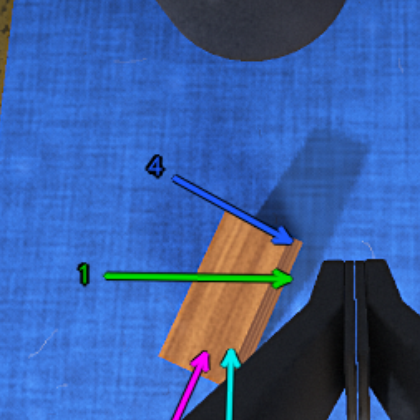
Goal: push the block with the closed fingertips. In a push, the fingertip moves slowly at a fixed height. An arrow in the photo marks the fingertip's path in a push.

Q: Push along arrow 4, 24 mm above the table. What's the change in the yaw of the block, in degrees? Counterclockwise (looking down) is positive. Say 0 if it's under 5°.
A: -64
